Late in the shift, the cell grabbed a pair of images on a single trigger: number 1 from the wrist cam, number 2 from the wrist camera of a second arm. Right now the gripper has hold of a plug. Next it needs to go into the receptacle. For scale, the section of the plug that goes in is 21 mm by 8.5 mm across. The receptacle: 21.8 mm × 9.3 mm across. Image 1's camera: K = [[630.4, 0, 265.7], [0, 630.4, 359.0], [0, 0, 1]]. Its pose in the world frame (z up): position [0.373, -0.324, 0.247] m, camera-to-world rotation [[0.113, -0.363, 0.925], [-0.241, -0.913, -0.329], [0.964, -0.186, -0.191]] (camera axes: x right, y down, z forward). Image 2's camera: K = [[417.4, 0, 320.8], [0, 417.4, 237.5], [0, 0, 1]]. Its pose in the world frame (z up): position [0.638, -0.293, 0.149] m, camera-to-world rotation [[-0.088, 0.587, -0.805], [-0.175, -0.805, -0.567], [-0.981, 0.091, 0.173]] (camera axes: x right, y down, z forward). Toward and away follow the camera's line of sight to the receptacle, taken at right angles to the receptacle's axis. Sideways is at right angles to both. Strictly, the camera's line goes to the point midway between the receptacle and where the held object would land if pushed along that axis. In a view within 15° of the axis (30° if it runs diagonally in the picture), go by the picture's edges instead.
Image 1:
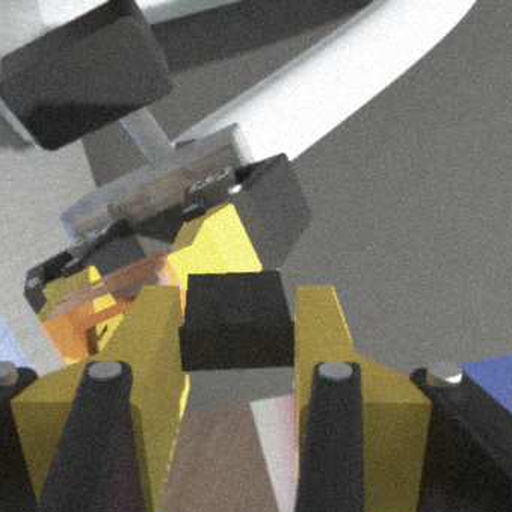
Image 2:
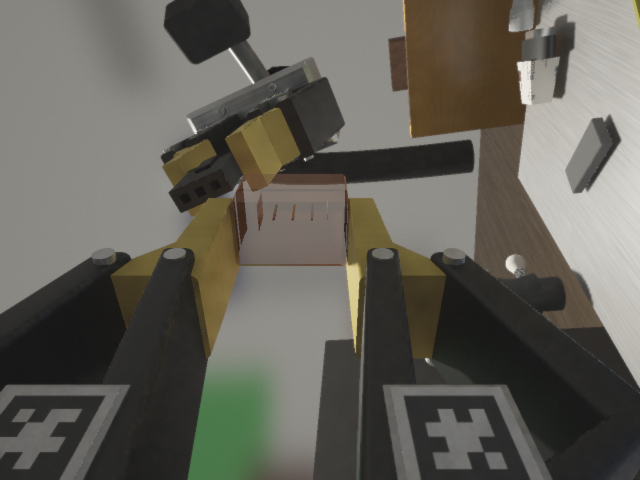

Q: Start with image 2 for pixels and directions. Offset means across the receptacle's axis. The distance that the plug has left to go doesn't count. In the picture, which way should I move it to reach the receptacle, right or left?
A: right
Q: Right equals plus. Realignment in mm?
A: 31.1 mm
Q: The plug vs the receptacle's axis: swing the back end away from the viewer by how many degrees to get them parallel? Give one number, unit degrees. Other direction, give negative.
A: -5
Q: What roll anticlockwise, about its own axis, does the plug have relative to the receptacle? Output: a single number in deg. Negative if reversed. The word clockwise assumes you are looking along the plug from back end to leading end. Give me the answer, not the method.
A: -23
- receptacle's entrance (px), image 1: [117, 335]
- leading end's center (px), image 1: [234, 288]
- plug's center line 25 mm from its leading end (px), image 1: [237, 338]
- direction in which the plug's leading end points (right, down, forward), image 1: [-0.07, -0.49, 0.87]
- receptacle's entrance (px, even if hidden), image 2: [294, 203]
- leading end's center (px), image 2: [200, 191]
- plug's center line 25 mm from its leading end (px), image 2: [215, 172]
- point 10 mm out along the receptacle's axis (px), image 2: [296, 192]
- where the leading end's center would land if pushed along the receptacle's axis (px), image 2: [194, 200]
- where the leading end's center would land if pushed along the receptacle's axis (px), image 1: [235, 278]
